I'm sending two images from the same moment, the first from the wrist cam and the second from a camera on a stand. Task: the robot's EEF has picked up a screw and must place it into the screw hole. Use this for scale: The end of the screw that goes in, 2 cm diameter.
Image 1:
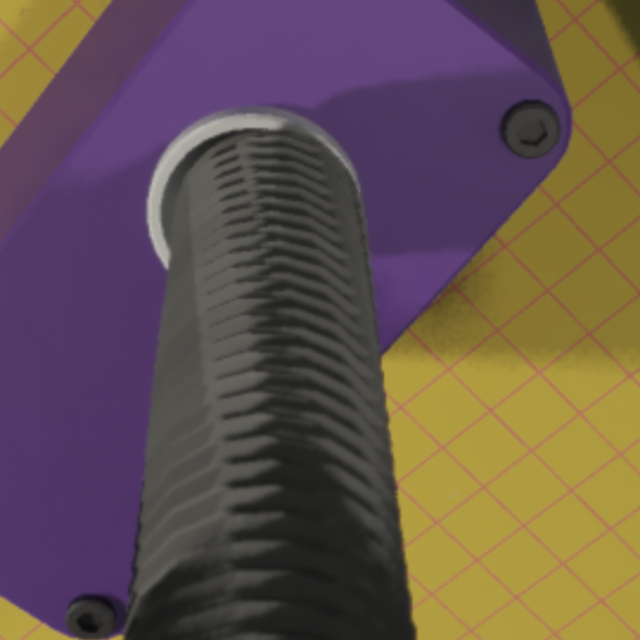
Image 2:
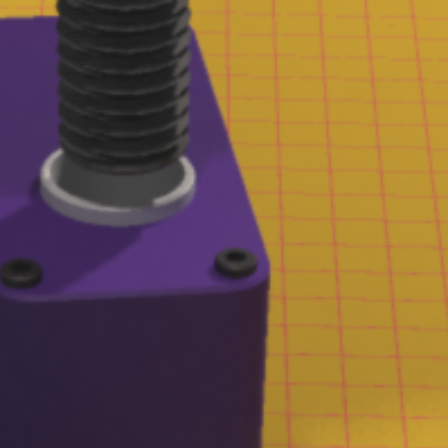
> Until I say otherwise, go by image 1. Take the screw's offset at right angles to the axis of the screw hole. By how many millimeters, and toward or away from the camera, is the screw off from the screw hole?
3.3 mm toward the camera.
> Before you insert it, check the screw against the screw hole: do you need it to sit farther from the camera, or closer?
Farther
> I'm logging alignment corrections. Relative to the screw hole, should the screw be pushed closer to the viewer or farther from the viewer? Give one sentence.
It should be pushed farther from the viewer.
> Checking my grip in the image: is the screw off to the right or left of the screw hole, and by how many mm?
Right, 1.6 mm
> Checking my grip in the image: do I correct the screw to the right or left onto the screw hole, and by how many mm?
Left, 1.6 mm
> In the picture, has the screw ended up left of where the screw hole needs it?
No
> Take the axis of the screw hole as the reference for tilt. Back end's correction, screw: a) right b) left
b
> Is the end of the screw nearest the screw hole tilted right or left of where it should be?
left
